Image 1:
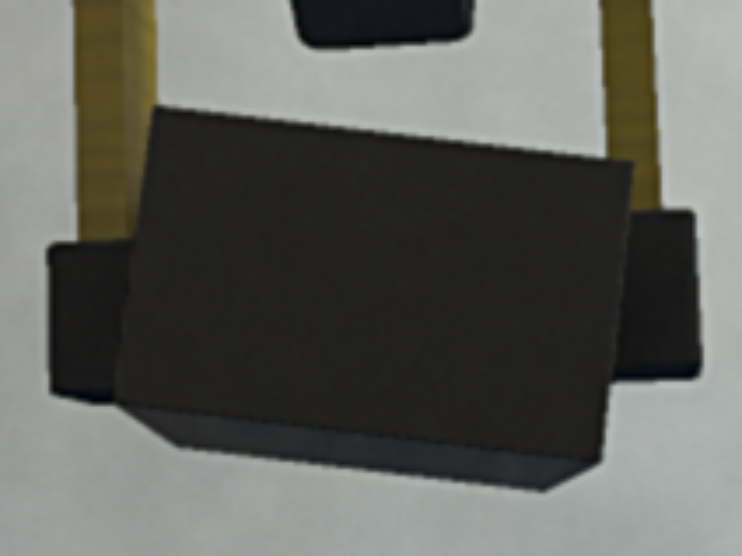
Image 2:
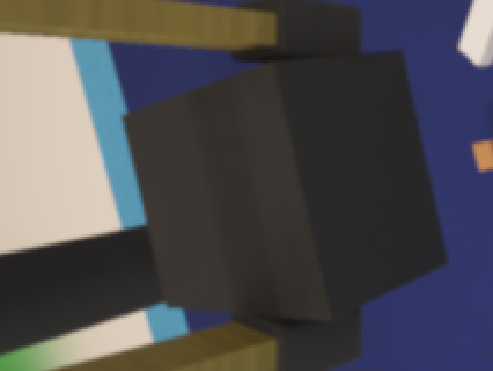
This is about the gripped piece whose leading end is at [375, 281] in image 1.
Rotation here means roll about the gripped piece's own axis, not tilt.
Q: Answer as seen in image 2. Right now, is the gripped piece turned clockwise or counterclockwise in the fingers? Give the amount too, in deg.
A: Counterclockwise, 9 degrees

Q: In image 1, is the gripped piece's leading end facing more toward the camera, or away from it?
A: Toward

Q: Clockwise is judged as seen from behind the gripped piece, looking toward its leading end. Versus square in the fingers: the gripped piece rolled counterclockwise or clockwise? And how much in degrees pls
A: Counterclockwise, 9 degrees
